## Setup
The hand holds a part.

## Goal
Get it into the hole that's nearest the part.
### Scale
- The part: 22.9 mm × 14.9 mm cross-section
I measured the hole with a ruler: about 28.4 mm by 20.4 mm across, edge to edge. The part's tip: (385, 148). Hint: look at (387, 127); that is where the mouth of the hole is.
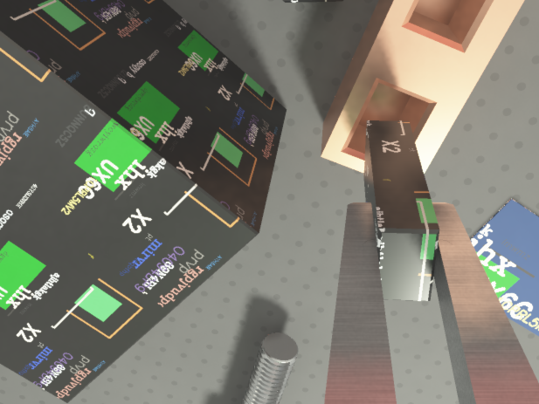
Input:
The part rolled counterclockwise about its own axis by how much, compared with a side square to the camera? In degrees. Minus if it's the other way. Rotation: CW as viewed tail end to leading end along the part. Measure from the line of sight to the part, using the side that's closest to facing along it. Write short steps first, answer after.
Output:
Across its leading end, its midline runs from (367, 148) to (404, 149)
Square to the camera, that would run from (367, 151) to (403, 145)
So it's rolled about 12° clockwise
=> -12
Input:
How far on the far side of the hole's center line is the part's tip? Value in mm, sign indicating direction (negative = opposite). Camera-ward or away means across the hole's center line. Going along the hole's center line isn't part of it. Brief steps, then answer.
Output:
Leading end at (385, 148), hole at (387, 127)
Gap along the axis ≈ 8.5 mm
Pushed straight in, it lands at (384, 138)
Its miss has a component of 10.3 px farther from the camera
Scale that way ≈ 2.41 px/mm
Offset = 10.3 / 2.41 = 4.3 mm
=> 4.3
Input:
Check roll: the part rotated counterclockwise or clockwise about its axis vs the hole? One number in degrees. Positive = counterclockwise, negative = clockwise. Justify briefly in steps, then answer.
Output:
Across its leading end, its midline runs from (367, 148) to (404, 149)
Matched to the hole, that would run from (369, 142) to (402, 155)
So it's rolled about 22° counterclockwise
=> 22
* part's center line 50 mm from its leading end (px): (398, 227)
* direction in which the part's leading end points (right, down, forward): [0.06, -0.46, 0.89]
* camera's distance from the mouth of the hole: 20.8 cm
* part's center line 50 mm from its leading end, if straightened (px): (398, 227)
